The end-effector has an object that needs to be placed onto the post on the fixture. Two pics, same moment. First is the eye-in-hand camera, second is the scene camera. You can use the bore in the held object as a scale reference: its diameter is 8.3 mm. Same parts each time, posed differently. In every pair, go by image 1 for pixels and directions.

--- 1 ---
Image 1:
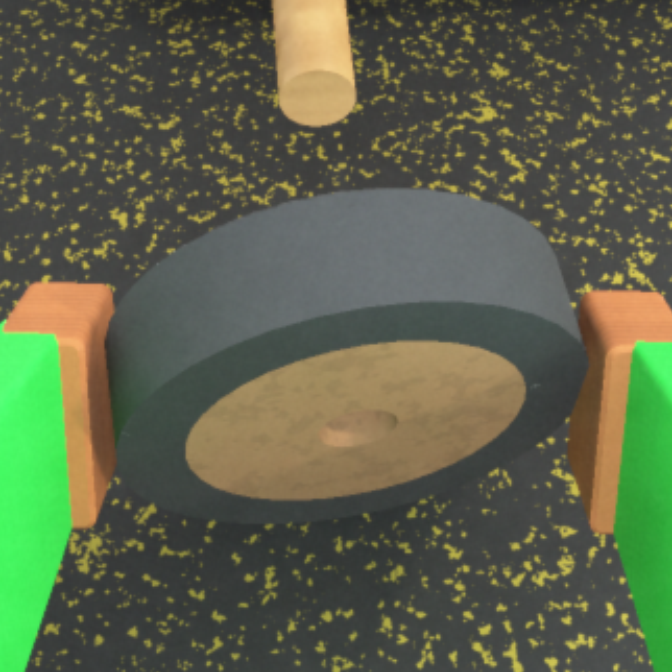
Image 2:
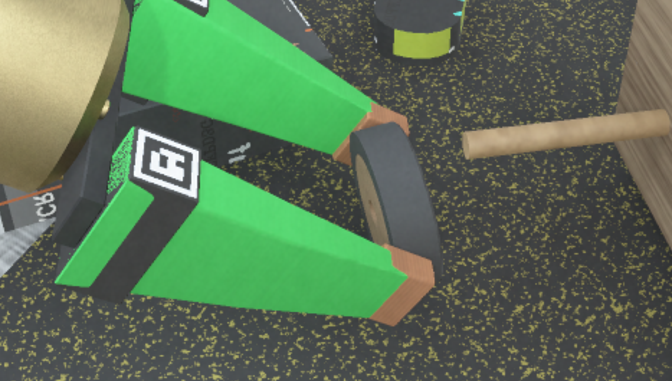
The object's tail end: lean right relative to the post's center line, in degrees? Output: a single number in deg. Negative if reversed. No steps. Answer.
6
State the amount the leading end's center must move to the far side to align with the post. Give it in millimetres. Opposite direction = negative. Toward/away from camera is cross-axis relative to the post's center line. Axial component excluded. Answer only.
-19.5

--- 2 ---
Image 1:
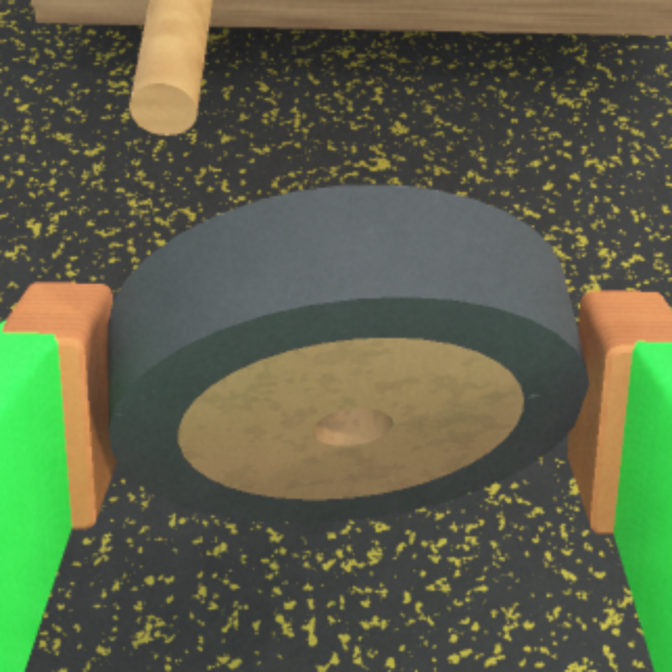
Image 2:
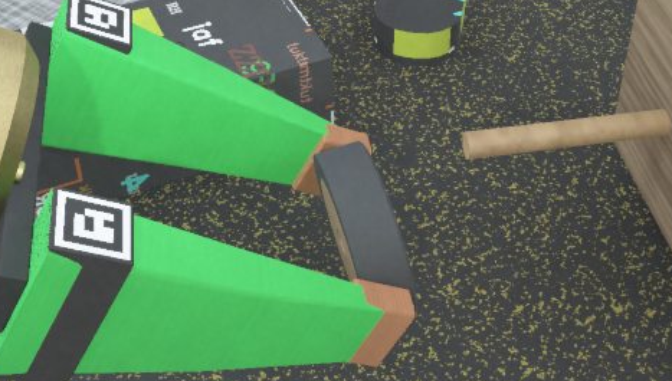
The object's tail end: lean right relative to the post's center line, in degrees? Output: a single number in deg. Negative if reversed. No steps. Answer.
8
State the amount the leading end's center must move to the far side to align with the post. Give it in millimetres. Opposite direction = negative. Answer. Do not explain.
-3.9

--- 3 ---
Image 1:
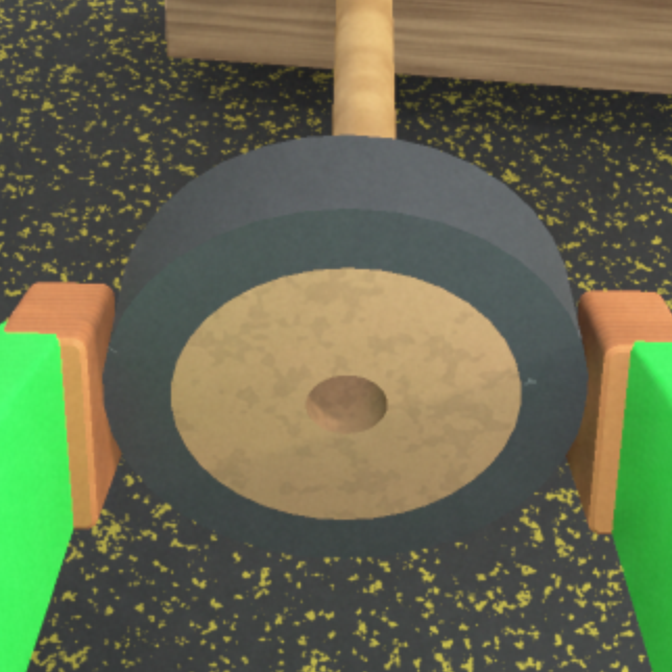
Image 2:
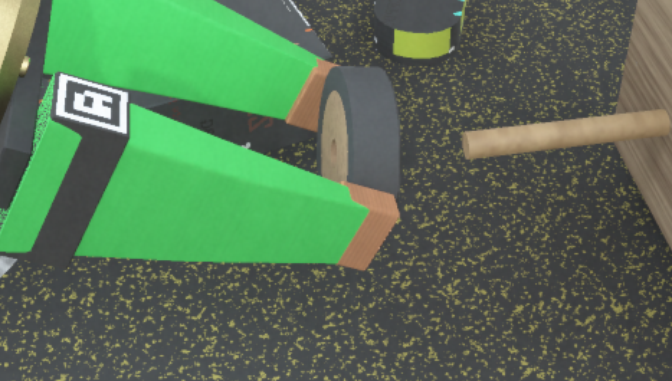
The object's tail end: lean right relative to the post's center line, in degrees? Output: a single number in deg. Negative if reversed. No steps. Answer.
1
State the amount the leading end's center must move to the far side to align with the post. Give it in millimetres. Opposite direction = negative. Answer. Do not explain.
-0.6

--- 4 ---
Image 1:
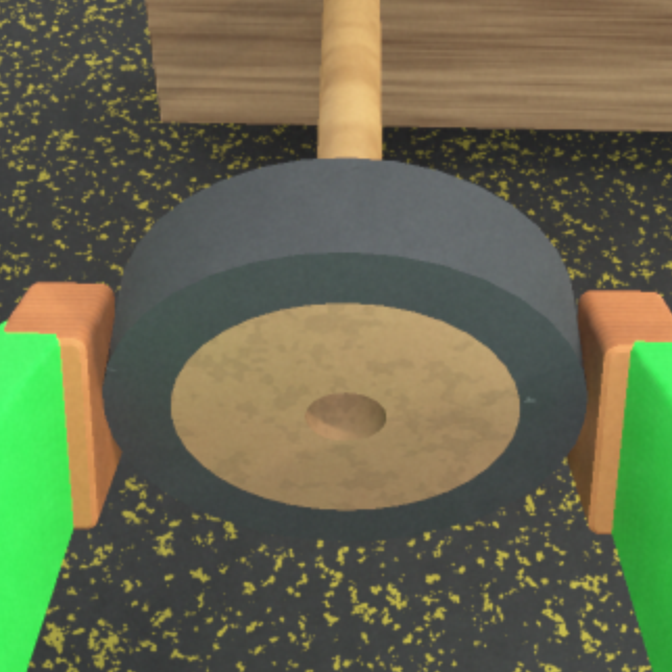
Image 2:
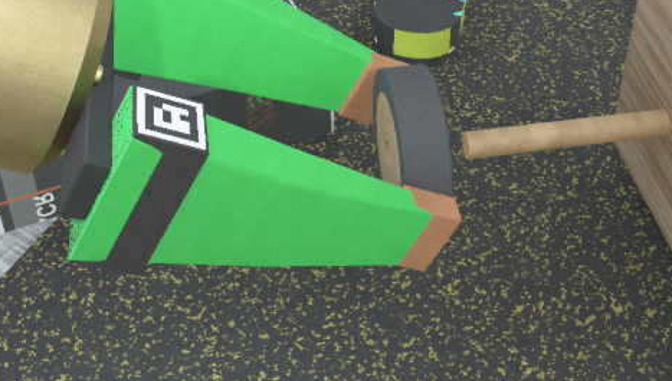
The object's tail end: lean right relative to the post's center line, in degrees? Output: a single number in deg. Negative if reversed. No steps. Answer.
0
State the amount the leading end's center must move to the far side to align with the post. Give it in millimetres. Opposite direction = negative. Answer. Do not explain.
0.0

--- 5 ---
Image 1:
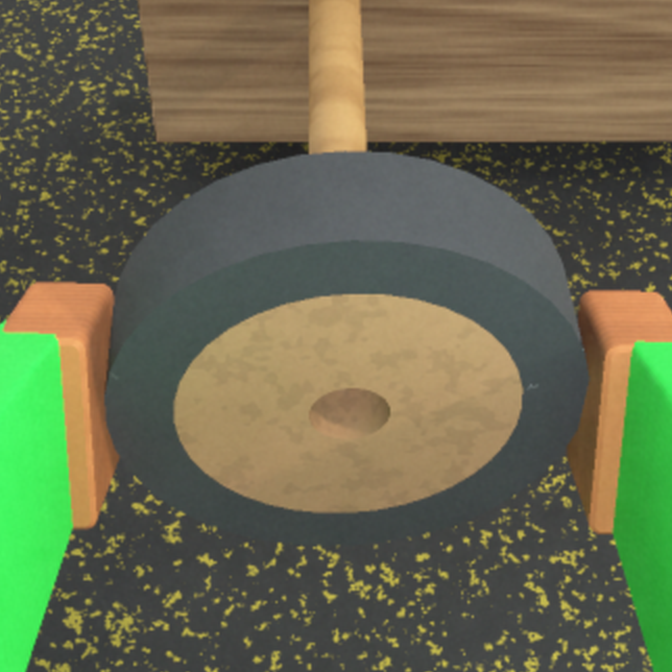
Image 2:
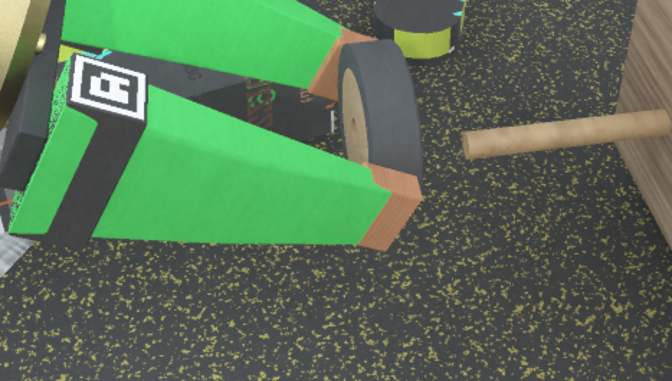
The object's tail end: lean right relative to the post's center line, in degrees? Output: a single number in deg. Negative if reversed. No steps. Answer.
2
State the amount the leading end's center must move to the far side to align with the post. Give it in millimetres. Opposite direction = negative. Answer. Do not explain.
9.9

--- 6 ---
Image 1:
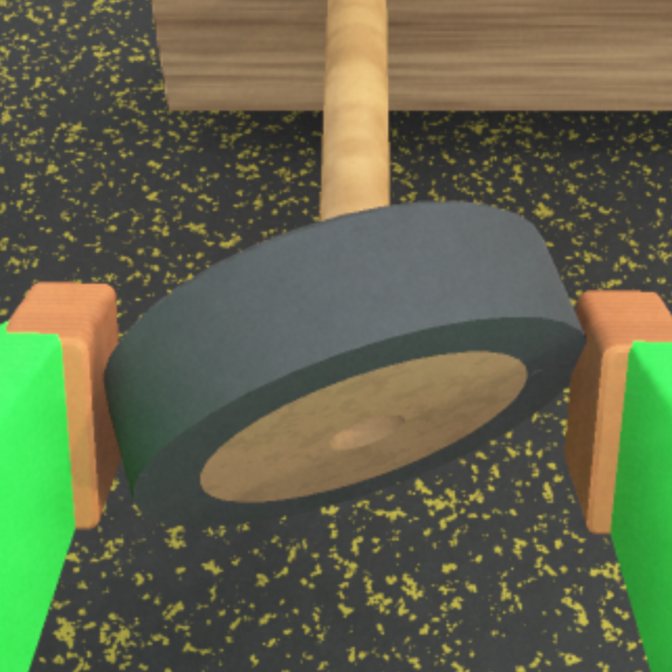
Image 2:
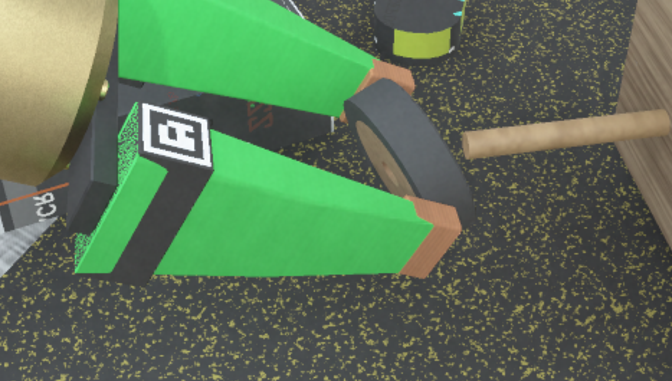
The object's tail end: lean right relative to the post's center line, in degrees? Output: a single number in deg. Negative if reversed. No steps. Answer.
19
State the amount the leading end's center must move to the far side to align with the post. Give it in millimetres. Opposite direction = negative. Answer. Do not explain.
-2.5
